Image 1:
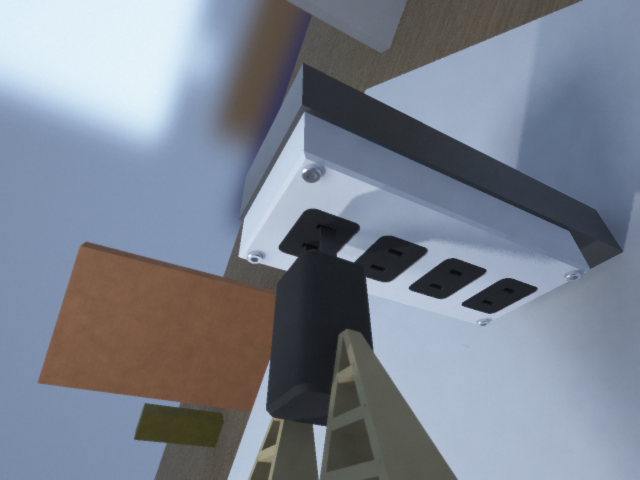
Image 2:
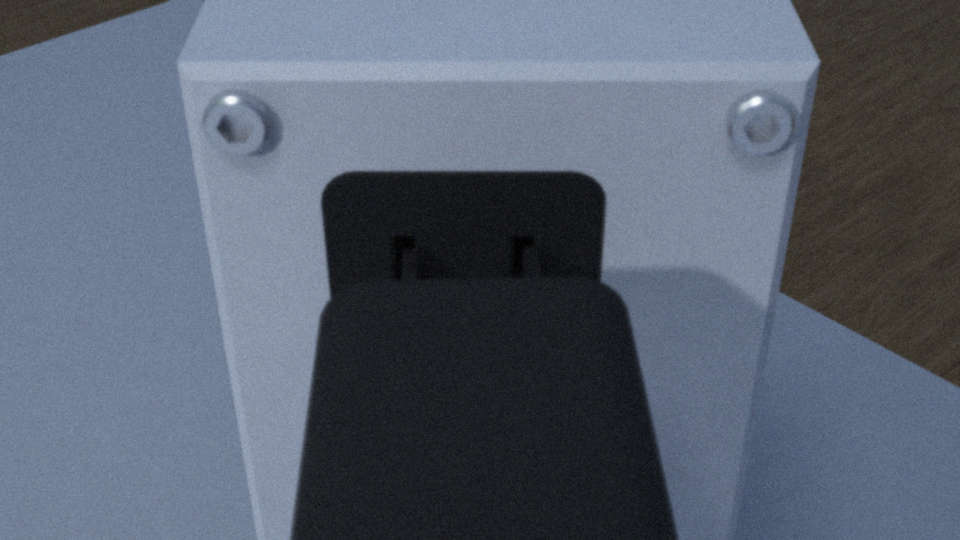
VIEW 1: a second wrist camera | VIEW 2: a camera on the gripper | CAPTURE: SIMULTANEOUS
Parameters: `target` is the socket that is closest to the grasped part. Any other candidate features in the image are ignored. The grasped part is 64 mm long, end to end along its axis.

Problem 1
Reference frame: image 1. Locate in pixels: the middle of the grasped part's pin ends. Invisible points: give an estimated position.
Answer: (319, 238)

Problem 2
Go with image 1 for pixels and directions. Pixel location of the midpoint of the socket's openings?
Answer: (318, 238)

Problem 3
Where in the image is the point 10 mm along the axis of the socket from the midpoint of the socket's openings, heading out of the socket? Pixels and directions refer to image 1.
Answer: (318, 259)

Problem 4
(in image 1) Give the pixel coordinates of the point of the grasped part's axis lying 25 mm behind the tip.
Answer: (319, 293)

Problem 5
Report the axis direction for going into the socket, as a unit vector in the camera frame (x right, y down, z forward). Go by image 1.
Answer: [0.00, -0.77, 0.63]

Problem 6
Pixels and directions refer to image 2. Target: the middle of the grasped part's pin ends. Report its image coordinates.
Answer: (470, 270)

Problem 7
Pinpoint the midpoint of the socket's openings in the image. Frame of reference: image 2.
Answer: (464, 265)

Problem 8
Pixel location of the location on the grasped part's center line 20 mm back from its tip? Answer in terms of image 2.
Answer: (475, 392)

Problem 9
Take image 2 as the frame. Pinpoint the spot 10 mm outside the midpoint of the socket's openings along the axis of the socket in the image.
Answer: (463, 323)

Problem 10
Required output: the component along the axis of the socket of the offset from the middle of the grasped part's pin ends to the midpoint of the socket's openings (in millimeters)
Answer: 0.5

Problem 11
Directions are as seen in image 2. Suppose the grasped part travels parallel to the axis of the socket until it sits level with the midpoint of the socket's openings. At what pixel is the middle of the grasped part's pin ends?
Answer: (470, 268)

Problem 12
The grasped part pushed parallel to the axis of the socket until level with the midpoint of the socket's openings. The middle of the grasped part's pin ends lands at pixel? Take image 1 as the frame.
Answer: (319, 237)

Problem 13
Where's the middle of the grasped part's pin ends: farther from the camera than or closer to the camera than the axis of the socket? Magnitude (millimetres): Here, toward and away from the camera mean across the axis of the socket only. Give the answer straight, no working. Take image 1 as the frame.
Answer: 0.4 mm closer

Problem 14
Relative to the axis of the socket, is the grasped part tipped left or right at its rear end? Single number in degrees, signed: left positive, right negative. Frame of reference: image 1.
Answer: 1

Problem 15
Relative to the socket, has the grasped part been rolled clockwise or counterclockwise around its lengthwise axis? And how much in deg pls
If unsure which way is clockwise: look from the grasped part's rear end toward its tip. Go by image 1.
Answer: 0°

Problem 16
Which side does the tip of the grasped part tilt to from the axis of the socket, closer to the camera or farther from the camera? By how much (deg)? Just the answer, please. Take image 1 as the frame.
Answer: 3° farther

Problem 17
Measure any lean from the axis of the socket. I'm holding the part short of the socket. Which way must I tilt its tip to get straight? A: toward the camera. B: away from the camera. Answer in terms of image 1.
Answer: A

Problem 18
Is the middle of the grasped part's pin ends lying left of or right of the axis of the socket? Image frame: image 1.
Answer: Right

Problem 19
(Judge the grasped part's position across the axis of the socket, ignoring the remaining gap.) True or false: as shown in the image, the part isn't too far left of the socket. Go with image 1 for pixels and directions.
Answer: True
